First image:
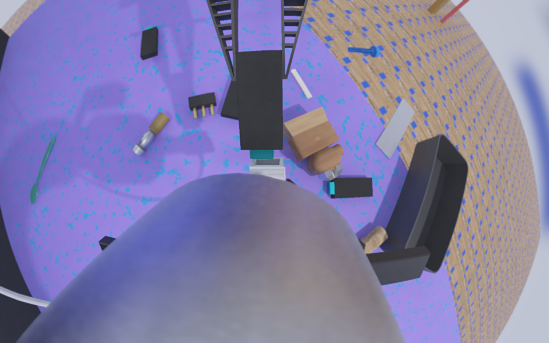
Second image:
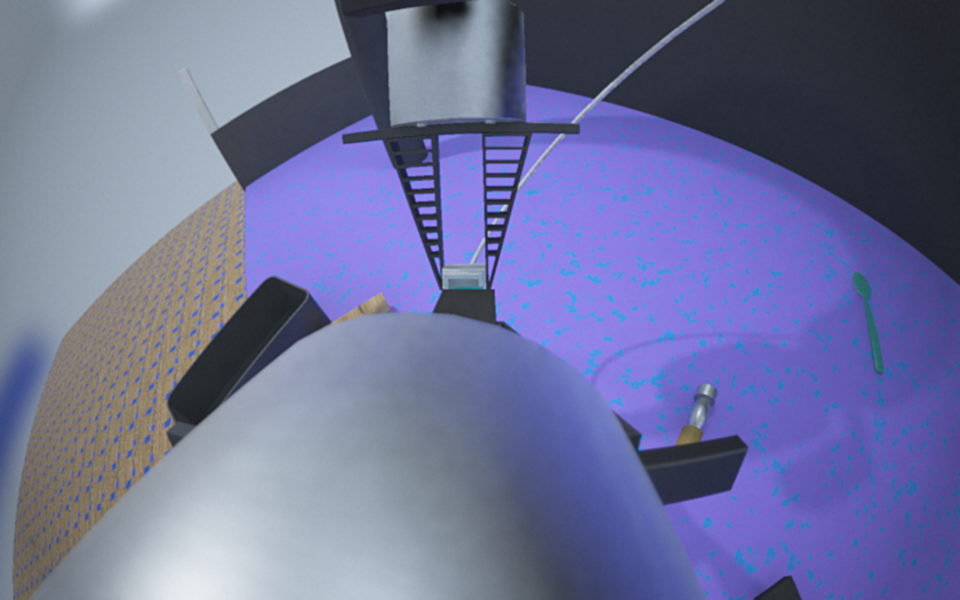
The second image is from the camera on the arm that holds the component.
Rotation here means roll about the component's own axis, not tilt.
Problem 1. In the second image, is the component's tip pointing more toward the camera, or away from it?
Away
